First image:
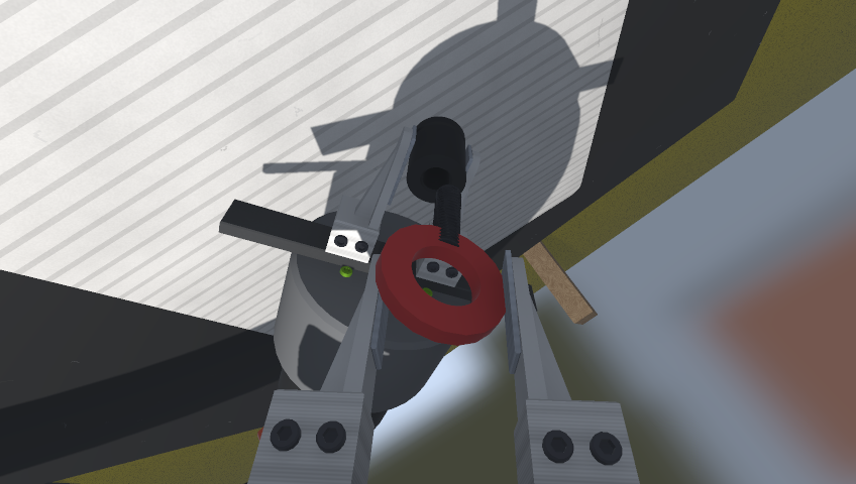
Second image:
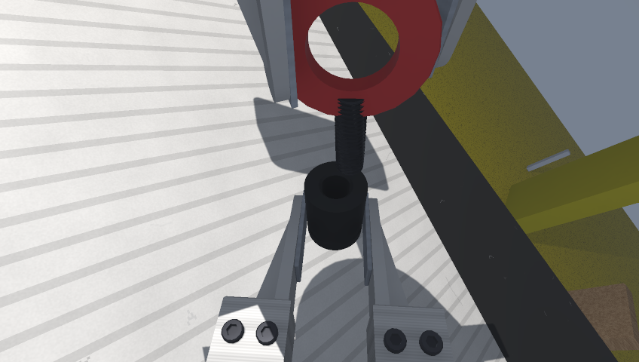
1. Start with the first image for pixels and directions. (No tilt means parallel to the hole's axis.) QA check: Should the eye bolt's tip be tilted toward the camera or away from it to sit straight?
The tip should be tilted 2° toward the camera.
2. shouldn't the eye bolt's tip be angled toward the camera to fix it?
yes
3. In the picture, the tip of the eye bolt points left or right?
right
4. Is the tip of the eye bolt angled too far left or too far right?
Too far right
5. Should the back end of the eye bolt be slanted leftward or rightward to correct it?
It should be slanted rightward.
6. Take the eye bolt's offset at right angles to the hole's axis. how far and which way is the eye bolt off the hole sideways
4 mm right
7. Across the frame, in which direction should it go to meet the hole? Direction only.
left
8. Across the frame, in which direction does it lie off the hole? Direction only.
right
